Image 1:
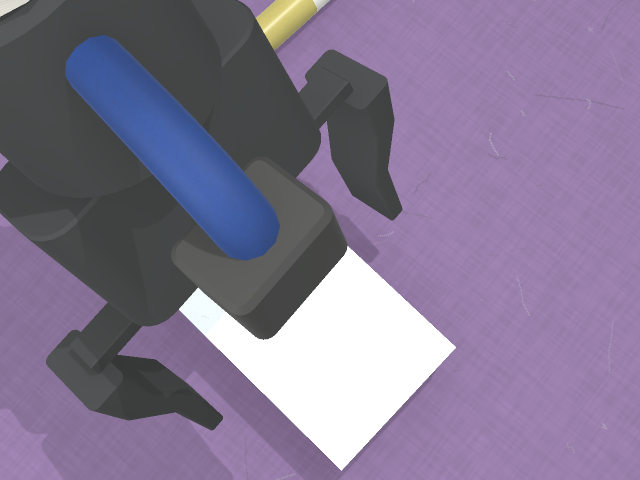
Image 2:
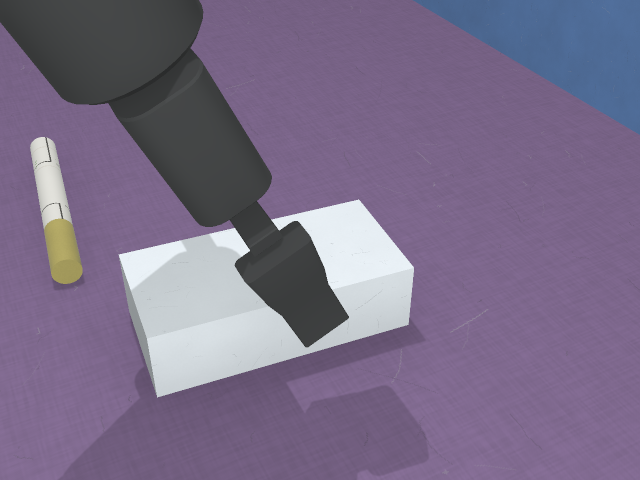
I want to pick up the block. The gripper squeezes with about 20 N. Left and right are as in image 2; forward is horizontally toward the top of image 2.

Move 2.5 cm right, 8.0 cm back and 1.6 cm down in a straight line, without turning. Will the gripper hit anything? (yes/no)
yes
